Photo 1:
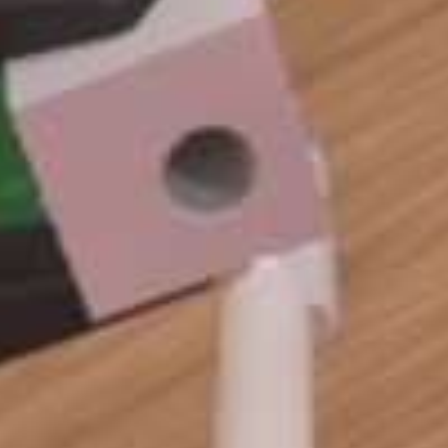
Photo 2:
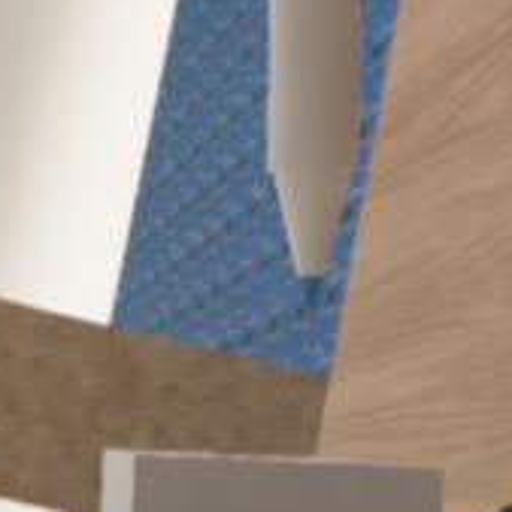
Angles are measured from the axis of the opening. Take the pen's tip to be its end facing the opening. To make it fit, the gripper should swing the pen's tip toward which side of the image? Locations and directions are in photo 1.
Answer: Left
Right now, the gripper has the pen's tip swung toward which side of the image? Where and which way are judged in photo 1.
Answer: Right
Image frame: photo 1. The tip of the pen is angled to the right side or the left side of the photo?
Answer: It is angled to the right side.
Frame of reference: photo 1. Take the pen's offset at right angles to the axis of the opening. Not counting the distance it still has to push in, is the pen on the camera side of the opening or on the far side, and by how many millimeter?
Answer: On the far side, 4.1 mm.
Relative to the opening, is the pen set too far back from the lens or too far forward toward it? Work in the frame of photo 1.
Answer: Too far back from the lens, 4.1 mm.
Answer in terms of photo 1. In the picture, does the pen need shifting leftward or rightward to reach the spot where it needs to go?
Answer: It needs shifting leftward.
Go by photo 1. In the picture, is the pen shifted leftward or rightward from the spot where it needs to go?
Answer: It's shifted rightward.
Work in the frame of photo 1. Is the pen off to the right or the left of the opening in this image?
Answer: The right
